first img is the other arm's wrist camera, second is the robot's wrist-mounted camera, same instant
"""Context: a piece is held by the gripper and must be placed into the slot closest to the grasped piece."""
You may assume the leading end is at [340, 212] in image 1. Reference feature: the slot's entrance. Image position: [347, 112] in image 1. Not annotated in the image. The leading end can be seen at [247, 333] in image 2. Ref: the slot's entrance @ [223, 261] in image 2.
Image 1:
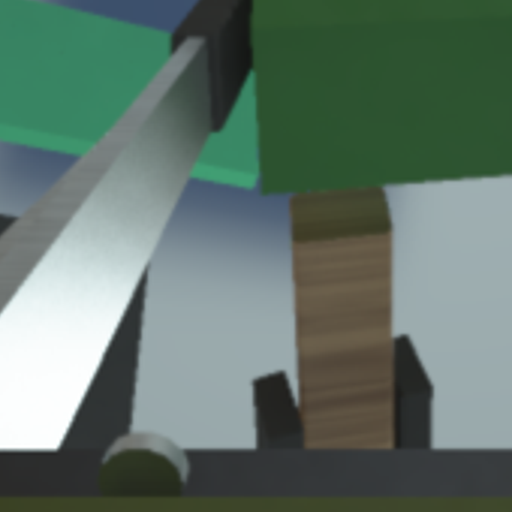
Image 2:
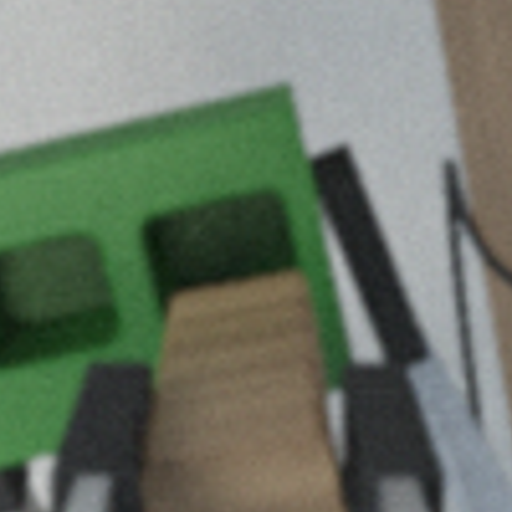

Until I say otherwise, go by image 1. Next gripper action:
Move the piece 1.6 mm to the right and 6.7 mm further from the camera. Then push it straight in.
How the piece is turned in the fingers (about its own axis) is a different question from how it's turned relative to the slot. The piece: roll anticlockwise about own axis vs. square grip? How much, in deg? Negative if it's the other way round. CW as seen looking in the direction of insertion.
+12
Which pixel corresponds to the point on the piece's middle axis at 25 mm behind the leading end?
[342, 319]
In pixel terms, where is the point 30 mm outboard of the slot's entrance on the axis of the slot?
[349, 245]
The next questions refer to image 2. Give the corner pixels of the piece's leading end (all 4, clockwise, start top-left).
[169, 295], [304, 269], [324, 371], [191, 397]
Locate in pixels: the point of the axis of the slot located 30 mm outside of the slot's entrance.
[219, 315]
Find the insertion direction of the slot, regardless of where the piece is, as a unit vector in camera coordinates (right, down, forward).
[0.02, -0.25, 0.97]
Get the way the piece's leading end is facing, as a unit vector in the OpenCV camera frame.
[0.02, -0.25, 0.97]
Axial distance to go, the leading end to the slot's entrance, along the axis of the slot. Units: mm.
16.8 mm
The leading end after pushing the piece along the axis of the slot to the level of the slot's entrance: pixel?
[247, 302]
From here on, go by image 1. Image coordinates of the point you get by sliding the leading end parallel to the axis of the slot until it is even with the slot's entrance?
[338, 134]
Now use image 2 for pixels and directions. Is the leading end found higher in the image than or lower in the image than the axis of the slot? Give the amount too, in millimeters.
5.9 mm lower
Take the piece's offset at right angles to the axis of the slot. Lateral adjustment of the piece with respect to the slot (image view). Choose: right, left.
Left
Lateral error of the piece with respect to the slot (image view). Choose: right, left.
Right
